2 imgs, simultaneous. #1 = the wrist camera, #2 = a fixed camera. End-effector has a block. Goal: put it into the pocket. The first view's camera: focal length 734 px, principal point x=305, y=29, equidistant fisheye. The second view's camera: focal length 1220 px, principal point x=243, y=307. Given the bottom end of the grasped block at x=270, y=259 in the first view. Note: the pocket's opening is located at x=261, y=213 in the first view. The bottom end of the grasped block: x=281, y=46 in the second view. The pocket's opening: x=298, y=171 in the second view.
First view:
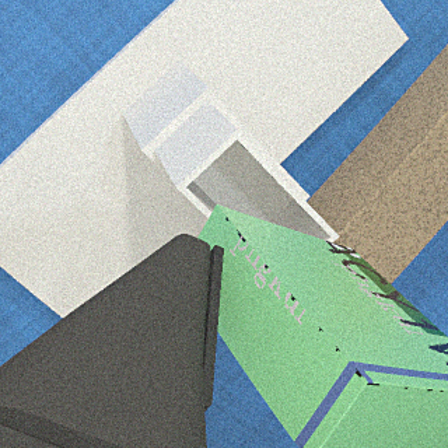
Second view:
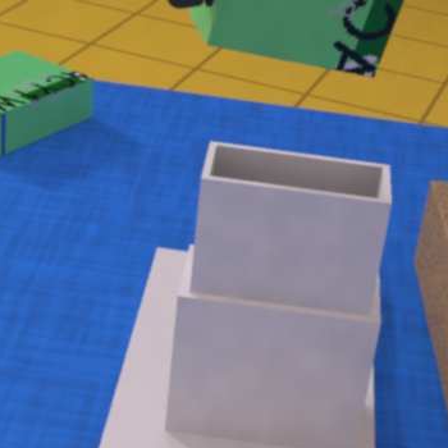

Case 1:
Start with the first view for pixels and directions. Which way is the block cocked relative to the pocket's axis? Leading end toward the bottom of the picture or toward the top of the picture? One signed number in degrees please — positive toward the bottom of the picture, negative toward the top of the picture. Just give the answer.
-8
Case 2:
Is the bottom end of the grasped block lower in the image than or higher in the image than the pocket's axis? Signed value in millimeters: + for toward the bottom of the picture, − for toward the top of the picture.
-2.4
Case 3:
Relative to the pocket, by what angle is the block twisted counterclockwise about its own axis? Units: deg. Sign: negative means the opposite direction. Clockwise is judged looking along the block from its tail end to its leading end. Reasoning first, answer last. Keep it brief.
Across its leading end, its midline runs from x=252, y=290 to x=289, y=228
Matched to the pocket, that would run from x=243, y=285 to x=298, y=233
So it's rolled about 20° counterclockwise
Final answer: 20
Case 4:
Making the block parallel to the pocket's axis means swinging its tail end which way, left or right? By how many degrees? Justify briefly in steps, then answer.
Leading end at x=270, y=259
30 mm back along its center line: x=368, y=370
If it were straight, that would be at x=344, y=353
The difference has a component of 26.7 px right
At about 6.88 px/mm, that's 26.7 / 6.88 = 3.9 mm
Its tail end leans asin(3.9 / 30) = 7° that way, so its leading end points left
Final answer: 7° left
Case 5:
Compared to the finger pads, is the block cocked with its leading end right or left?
Left
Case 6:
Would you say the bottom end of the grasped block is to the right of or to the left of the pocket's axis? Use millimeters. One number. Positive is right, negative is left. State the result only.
-6.4
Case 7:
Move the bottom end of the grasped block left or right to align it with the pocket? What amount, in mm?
6.4 mm right
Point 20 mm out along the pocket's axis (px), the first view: x=297, y=256
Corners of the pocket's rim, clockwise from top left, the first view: x=185, y=187, x=237, y=139, x=331, y=236, x=284, y=281
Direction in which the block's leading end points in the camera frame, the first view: [-0.48, -0.28, 0.83]
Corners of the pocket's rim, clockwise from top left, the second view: x=216, y=145, x=382, y=167, x=384, y=199, x=209, y=175
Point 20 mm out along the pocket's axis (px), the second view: x=313, y=67
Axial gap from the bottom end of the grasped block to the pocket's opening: 24.2 mm
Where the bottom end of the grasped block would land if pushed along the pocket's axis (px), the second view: x=264, y=175
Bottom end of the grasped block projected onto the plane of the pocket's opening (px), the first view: x=230, y=207
